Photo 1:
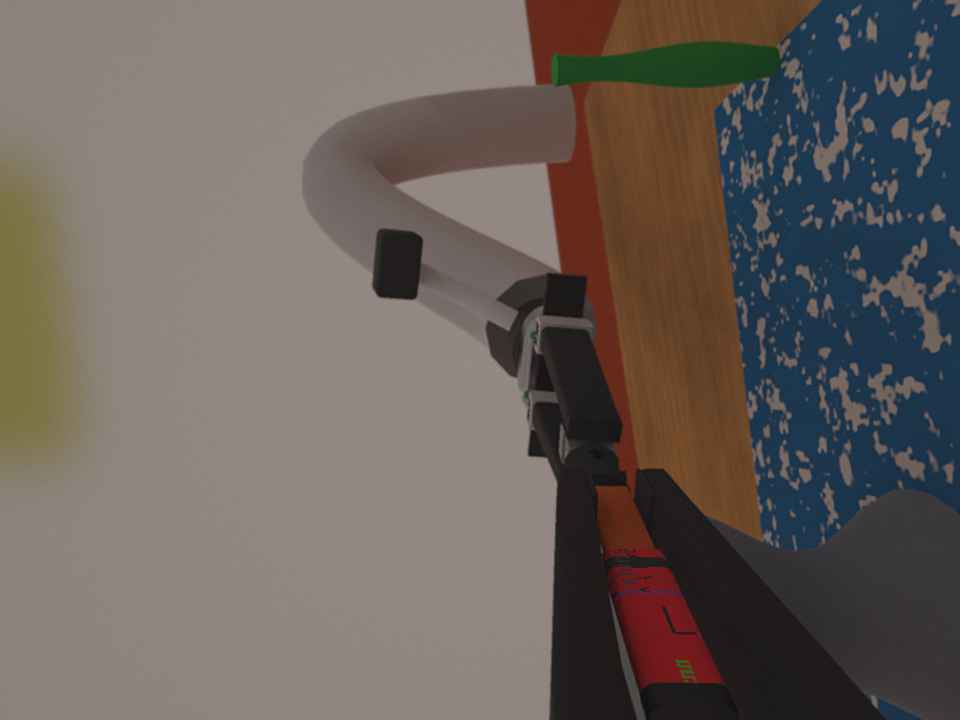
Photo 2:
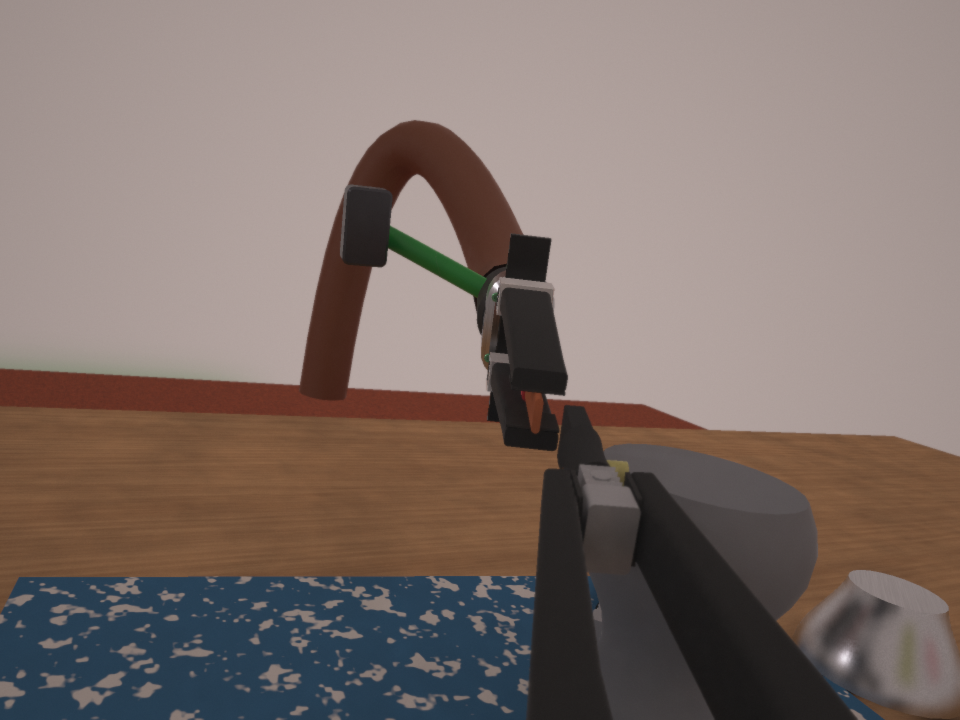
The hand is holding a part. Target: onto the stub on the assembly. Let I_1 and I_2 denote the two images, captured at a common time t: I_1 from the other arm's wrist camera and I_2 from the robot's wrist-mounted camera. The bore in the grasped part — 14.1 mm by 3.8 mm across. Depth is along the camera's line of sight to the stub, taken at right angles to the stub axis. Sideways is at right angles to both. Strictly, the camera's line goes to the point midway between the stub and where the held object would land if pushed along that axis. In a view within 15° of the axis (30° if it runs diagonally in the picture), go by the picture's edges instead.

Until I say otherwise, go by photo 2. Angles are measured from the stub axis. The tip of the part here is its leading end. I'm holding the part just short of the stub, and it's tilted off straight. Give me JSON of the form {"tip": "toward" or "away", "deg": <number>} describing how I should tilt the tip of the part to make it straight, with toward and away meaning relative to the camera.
{"tip": "away", "deg": 2}
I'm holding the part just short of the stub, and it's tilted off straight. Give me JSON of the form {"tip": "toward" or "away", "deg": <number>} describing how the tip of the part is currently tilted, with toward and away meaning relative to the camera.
{"tip": "toward", "deg": 2}
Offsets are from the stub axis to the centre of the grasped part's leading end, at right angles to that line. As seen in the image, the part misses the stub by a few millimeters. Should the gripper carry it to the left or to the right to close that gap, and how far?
To the left, 10.6 mm
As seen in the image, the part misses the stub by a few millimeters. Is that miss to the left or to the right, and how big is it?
To the right, 10.6 mm
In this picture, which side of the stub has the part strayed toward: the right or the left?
It has strayed toward the right.
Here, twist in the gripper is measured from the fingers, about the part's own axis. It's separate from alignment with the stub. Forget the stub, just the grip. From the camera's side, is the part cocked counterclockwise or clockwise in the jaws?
clockwise
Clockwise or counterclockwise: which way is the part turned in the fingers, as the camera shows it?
clockwise
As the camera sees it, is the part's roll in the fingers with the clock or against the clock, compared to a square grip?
with the clock
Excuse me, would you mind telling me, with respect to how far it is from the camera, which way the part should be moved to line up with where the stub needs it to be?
Nearer the camera
